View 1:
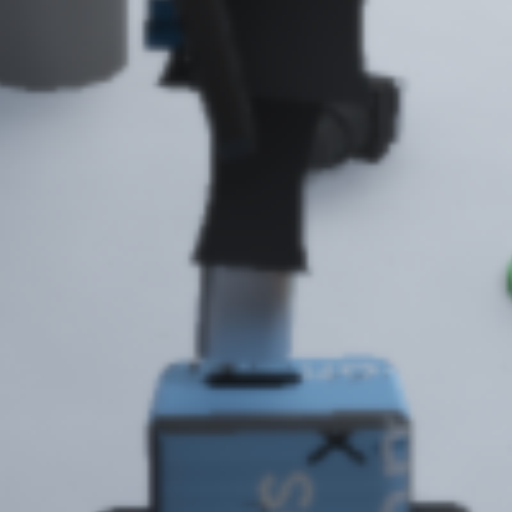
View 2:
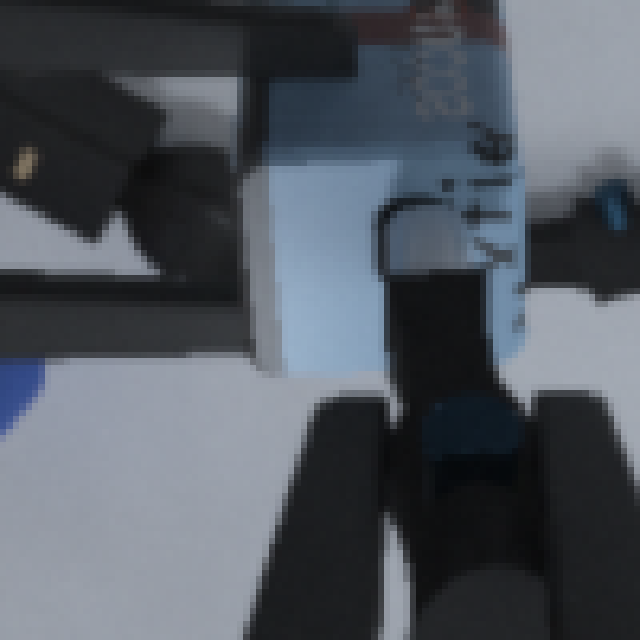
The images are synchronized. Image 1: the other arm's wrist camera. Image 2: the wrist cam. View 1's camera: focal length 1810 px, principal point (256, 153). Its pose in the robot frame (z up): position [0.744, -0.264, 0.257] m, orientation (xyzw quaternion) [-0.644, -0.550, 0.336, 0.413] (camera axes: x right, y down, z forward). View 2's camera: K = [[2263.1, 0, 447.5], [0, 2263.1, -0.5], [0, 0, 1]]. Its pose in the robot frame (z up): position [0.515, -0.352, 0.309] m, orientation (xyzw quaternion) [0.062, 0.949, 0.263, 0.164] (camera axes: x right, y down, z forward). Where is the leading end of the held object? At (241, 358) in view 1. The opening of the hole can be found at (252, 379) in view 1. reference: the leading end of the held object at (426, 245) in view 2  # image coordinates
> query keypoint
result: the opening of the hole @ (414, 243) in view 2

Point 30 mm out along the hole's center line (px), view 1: (245, 88)
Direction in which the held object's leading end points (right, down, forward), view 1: [-0.09, 0.99, 0.05]
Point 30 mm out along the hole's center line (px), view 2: (424, 465)
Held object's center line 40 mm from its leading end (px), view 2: (481, 601)
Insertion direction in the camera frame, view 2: [-0.04, -0.49, 0.87]
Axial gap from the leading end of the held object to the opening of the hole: 0.2 cm
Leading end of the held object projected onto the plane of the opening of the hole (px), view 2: (425, 232)
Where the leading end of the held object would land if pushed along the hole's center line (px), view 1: (241, 377)

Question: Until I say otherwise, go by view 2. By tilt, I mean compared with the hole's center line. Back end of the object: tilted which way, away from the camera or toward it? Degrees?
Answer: Away from the camera, 6°

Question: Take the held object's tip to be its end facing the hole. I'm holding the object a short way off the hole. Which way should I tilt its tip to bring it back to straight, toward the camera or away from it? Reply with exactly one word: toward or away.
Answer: away

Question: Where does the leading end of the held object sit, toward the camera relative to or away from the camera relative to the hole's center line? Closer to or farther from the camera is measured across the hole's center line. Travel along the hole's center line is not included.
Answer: Toward

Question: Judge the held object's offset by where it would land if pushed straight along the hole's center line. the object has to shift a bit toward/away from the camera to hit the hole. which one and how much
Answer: away, 1 mm

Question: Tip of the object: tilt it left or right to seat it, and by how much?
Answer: Right by 4°

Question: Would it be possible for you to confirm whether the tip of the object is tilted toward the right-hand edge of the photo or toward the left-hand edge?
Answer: It is tilted toward the left-hand edge.

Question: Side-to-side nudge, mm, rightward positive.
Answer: -1 mm

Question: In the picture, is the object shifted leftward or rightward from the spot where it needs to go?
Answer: It's shifted rightward.
